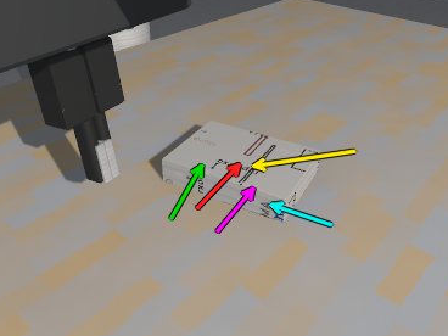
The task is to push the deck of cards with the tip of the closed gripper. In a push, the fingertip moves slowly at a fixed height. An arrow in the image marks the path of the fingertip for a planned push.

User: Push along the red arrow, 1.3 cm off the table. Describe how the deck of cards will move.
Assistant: It slides along with almost no turn.
